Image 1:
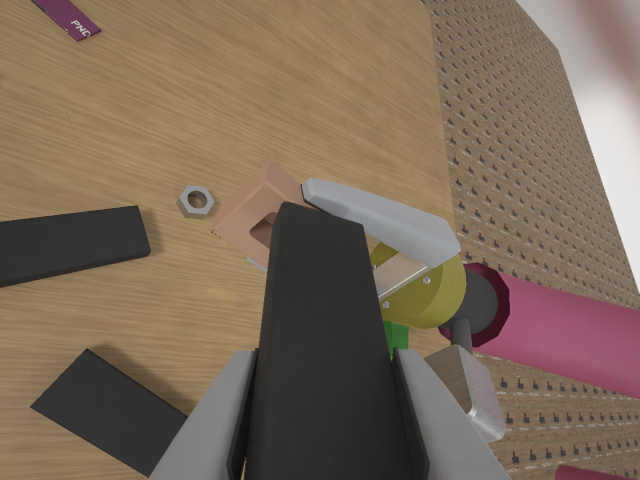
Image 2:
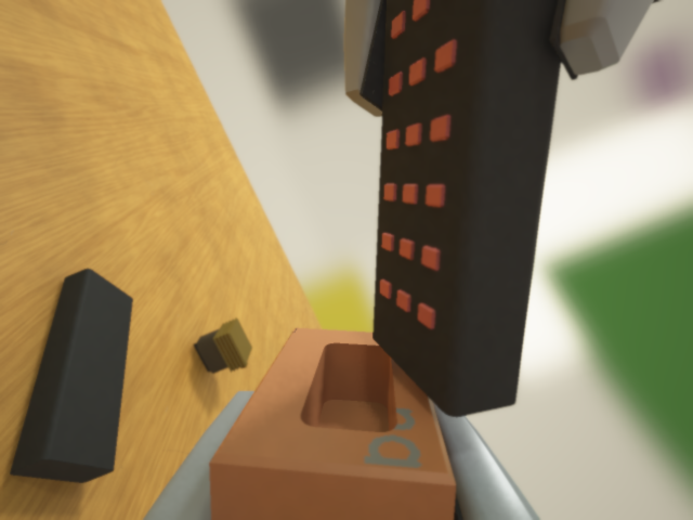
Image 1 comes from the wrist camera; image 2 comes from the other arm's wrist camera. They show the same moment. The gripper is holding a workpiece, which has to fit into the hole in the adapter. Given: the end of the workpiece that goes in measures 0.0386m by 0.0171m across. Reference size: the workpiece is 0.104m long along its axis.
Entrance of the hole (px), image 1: (292, 245)
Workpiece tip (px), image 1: (318, 226)
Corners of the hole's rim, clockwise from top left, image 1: (246, 232), (273, 209), (335, 257), (308, 276)
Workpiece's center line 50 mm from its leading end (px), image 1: (322, 323)
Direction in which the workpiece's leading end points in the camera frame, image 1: [-0.02, -0.66, 0.75]
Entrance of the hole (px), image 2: (353, 377)
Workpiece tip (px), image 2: (432, 364)
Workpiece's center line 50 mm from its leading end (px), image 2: (449, 152)
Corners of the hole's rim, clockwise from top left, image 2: (325, 342), (390, 346), (398, 433), (296, 425)
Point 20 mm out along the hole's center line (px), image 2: (355, 298)
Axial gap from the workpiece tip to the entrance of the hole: 3.8 mm
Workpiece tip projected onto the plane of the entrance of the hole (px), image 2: (431, 379)
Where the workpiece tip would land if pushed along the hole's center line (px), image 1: (318, 221)
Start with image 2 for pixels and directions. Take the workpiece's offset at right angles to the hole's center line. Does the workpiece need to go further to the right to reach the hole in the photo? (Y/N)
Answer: N
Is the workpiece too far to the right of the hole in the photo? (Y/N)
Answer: Y
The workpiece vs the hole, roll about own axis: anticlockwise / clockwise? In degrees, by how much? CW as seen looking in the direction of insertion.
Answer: Anticlockwise, 24°
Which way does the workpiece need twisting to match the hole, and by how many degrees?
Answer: Clockwise, 24°
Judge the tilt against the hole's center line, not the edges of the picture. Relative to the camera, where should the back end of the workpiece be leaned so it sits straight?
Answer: Away from the camera
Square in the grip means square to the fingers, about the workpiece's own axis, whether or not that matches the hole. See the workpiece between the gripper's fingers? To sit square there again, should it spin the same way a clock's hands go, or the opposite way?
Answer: It should spin the opposite way to a clock's hands, by 24°.
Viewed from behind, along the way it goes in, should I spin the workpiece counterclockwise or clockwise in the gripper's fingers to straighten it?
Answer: counterclockwise
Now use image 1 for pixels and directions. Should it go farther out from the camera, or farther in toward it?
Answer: Farther out from the camera, 15.3 mm.
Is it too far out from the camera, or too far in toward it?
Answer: Too far in toward the camera, 15.3 mm.
